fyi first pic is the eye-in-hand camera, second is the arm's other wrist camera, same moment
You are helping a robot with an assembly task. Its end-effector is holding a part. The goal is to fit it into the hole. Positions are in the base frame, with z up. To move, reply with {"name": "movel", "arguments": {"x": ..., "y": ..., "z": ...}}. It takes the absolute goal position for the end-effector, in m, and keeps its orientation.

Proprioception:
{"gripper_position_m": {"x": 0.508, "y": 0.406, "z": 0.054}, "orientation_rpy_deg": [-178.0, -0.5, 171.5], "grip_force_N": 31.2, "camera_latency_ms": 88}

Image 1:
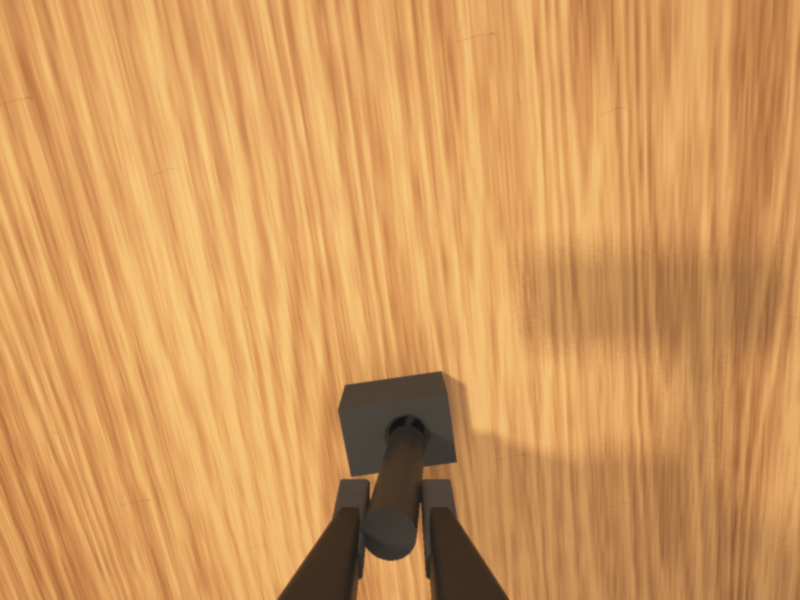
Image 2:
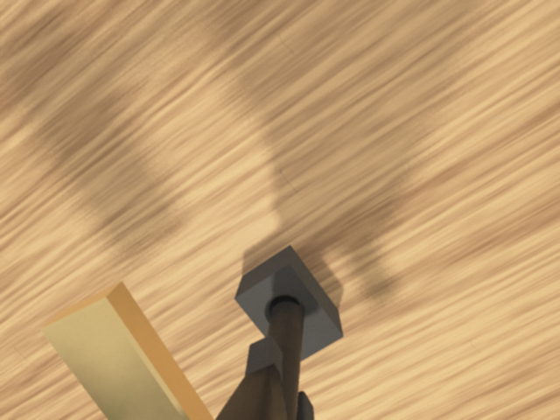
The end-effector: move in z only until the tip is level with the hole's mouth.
{"name": "movel", "arguments": {"x": 0.508, "y": 0.406, "z": 0.051}}

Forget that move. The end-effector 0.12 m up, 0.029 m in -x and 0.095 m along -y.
{"name": "movel", "arguments": {"x": 0.479, "y": 0.311, "z": 0.174}}
